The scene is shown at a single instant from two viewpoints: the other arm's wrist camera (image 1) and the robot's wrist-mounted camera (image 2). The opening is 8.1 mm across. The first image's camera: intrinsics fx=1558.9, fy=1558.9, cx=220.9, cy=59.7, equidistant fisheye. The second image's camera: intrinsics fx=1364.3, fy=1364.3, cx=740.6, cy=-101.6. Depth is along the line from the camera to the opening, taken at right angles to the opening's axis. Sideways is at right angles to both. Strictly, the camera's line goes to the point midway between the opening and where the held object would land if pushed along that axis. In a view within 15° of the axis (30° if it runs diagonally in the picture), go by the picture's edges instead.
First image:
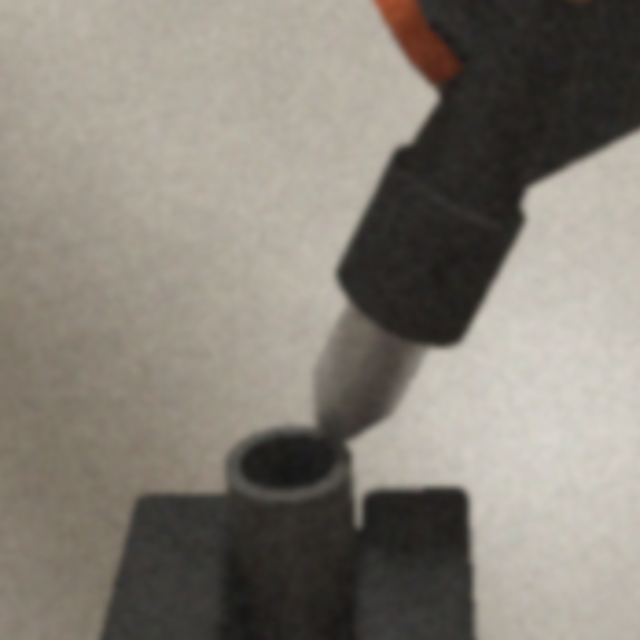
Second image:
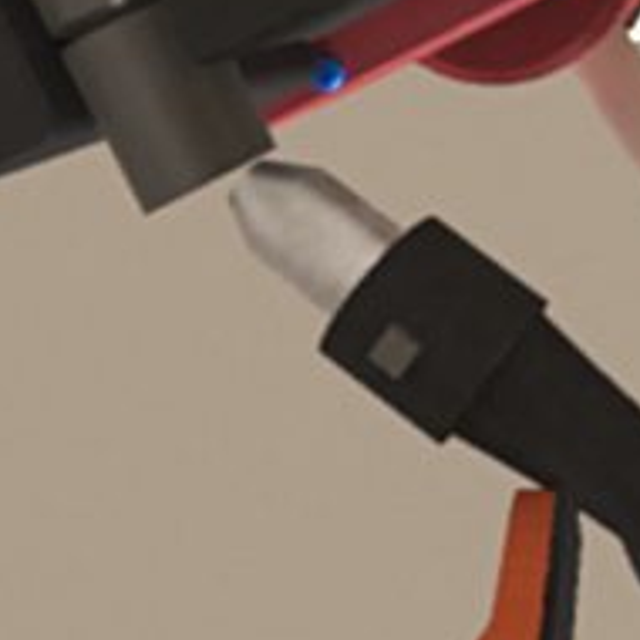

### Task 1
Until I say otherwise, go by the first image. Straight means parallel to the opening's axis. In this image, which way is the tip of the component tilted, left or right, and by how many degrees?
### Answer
Left, 29 degrees
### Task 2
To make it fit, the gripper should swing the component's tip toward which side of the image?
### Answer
Right
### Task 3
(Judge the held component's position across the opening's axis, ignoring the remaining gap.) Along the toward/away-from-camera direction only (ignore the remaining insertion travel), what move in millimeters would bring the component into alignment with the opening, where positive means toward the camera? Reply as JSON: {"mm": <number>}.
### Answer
{"mm": 2.7}
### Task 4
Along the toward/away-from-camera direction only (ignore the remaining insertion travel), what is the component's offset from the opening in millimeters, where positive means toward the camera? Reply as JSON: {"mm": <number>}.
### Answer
{"mm": -2.7}
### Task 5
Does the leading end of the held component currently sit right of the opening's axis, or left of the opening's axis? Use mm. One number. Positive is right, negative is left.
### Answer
4.0
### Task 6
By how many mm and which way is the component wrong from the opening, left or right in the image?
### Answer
4.0 mm right
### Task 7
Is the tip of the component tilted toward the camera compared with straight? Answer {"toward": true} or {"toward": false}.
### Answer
{"toward": true}
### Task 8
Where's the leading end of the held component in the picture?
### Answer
(334, 427)
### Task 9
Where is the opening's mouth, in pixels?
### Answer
(288, 461)
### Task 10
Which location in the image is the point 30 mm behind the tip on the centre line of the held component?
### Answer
(498, 109)
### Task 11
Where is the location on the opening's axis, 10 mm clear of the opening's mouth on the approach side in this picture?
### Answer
(278, 358)
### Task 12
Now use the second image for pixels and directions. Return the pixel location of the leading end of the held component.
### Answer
(247, 180)
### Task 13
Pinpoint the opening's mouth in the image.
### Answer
(212, 180)
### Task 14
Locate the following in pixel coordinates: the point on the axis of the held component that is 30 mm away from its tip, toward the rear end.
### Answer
(571, 428)
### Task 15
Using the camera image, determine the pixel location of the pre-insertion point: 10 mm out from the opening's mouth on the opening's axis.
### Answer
(272, 297)
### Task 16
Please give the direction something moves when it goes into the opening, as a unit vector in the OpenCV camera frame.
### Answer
[-0.45, -0.89, -0.01]
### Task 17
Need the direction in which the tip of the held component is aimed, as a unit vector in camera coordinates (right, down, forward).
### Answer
[-0.82, -0.57, 0.12]
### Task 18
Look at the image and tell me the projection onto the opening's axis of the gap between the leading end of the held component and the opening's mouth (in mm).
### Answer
1.1 mm
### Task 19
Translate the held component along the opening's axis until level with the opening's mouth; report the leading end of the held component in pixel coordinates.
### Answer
(240, 167)
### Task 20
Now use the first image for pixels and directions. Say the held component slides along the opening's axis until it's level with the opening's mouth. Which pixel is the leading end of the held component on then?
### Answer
(335, 438)
